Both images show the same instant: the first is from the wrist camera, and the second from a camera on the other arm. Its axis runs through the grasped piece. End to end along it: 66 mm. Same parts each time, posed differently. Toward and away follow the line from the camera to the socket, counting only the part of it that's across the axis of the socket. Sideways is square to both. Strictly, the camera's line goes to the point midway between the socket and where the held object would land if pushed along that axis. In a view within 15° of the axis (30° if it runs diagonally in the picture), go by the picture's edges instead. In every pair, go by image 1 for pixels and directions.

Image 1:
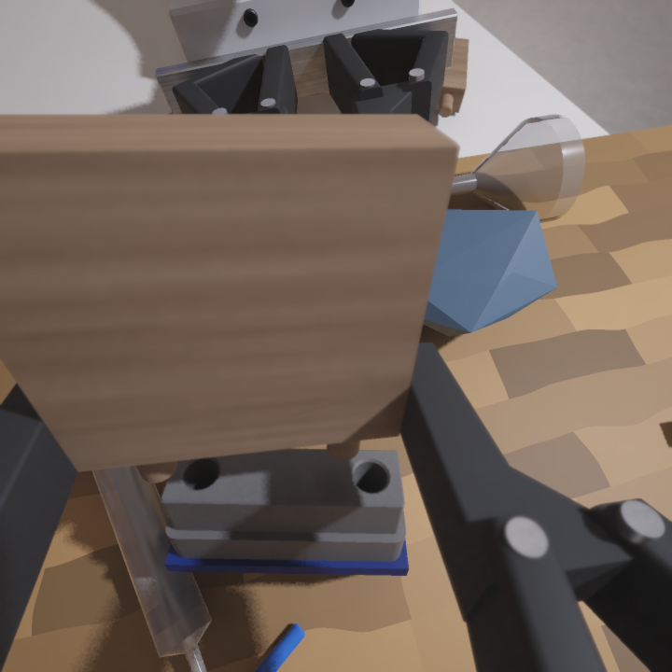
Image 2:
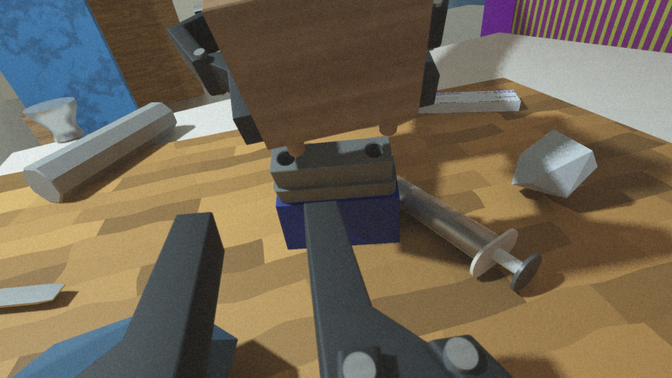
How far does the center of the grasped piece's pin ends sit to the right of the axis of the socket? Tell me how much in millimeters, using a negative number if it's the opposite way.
-6.4

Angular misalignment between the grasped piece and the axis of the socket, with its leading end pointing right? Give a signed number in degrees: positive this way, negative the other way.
0

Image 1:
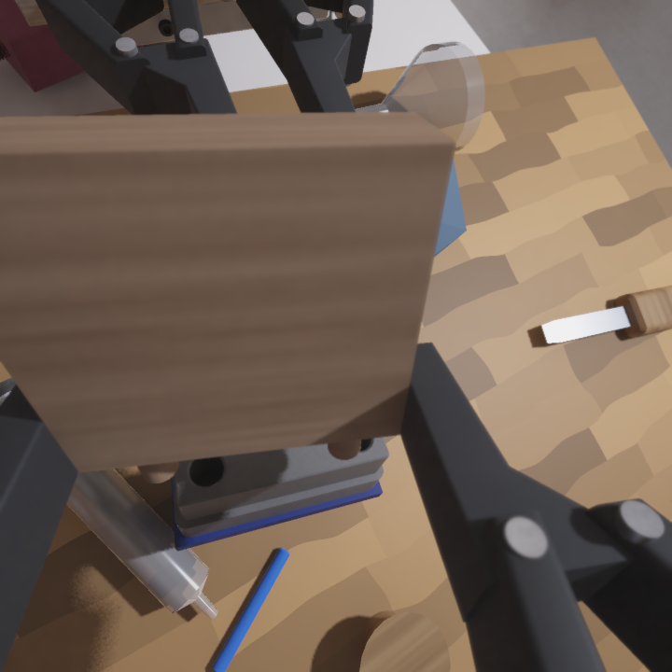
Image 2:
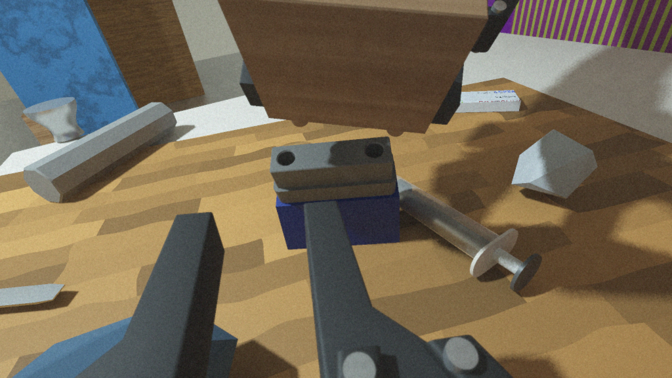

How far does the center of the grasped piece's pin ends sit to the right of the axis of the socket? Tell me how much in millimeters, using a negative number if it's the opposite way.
-7.1

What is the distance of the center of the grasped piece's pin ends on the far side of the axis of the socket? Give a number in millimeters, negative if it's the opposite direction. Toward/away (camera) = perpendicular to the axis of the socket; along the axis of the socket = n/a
-7.2

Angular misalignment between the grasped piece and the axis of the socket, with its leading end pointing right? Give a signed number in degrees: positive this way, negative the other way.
10

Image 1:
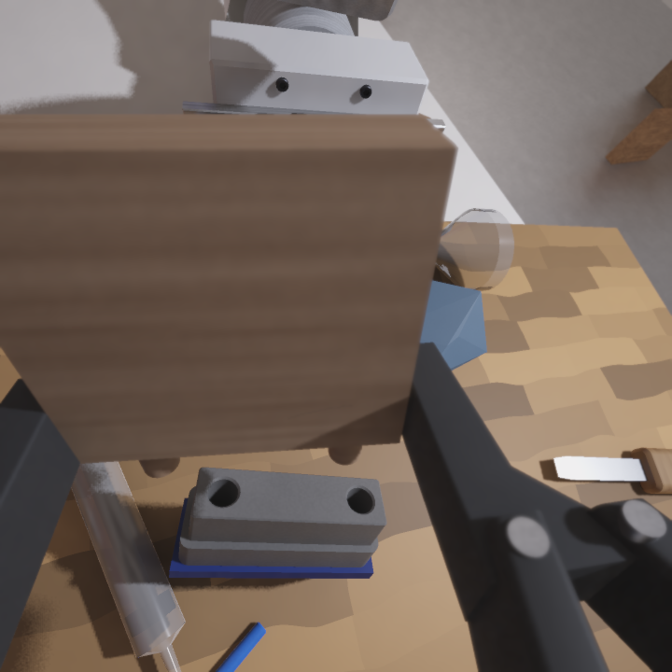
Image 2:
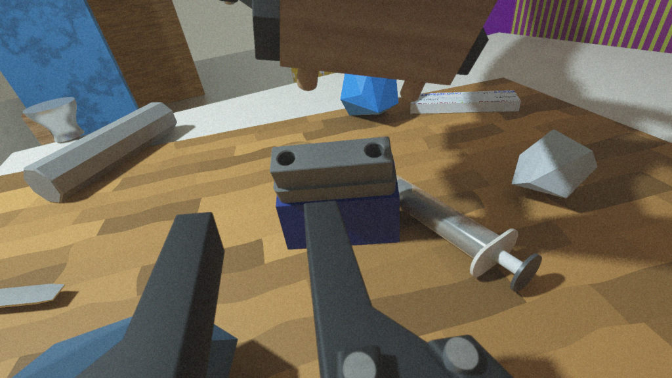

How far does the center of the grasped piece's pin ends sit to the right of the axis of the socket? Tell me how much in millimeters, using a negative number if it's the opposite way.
-12.3

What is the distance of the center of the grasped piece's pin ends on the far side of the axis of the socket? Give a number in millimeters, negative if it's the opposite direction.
-11.0

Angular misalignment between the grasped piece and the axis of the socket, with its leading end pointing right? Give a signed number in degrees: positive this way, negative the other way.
14

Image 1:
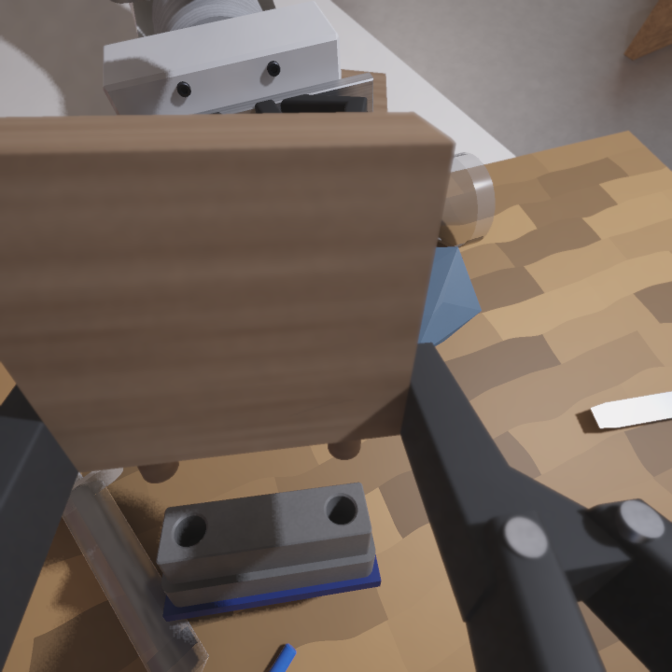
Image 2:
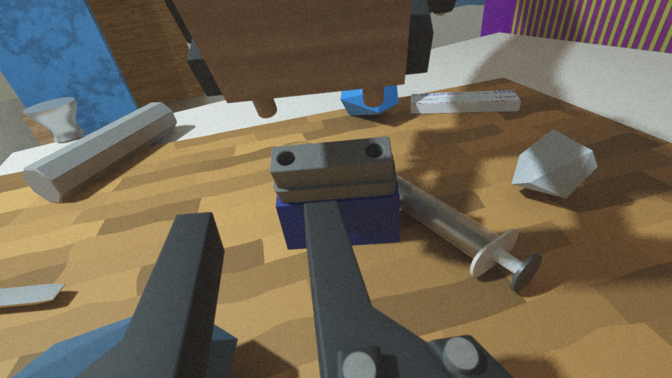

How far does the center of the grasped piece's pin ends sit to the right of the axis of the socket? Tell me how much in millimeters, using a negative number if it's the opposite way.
0.0

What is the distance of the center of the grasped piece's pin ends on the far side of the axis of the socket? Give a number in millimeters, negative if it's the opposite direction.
0.0

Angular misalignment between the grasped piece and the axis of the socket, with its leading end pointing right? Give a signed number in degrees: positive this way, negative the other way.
0

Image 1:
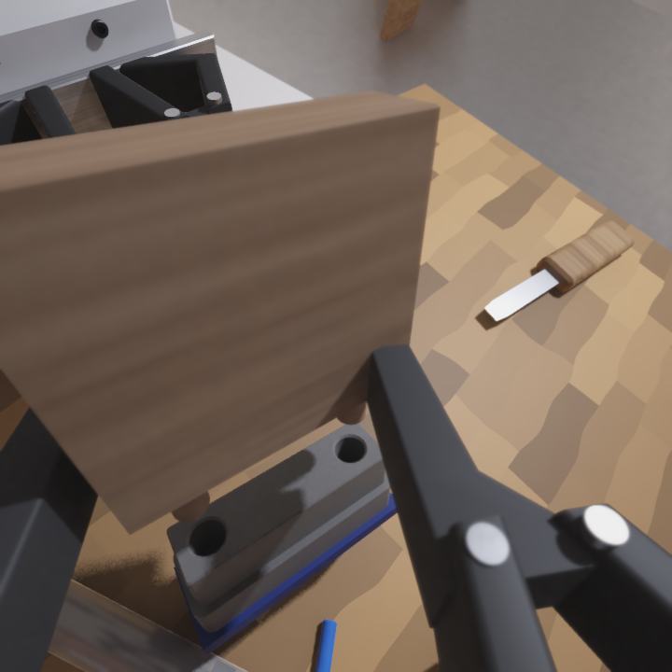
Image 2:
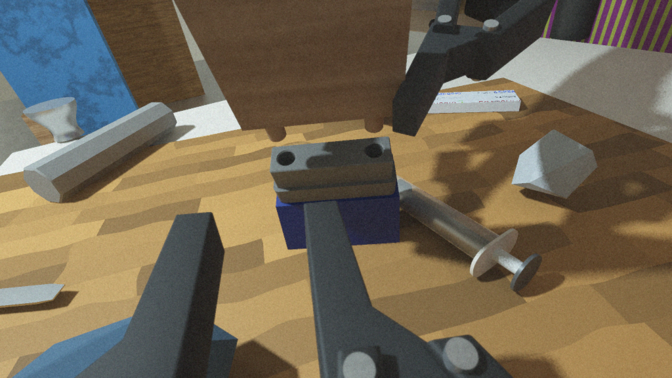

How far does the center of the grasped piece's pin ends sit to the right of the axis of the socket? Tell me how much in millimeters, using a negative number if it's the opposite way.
0.1

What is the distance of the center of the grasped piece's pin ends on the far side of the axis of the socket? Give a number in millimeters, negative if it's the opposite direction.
-0.2

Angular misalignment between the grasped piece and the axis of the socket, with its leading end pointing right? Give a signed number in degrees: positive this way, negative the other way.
0

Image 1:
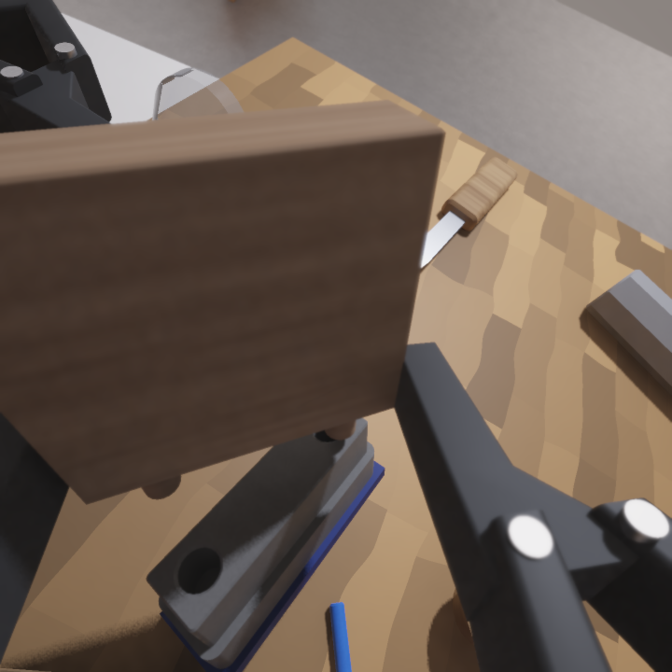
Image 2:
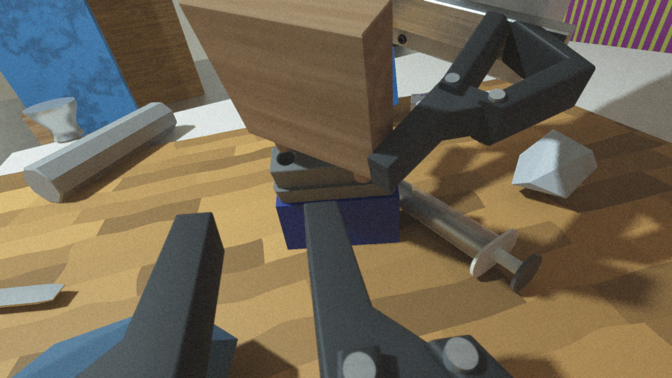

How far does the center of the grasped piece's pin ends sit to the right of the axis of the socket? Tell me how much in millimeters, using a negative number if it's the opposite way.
-0.7

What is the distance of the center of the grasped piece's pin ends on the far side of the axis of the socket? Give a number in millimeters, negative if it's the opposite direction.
7.1

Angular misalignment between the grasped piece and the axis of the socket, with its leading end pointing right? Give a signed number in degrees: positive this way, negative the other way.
-3
